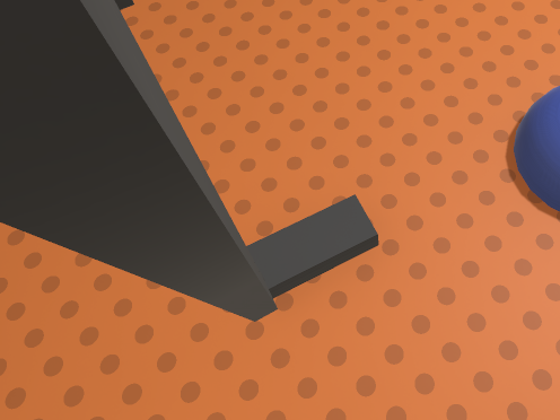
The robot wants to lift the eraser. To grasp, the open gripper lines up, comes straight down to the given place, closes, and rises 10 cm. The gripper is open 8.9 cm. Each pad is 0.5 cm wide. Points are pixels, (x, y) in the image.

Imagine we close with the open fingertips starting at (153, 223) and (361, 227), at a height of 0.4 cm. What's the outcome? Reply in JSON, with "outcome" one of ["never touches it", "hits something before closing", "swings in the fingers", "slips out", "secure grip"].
{"outcome": "hits something before closing"}
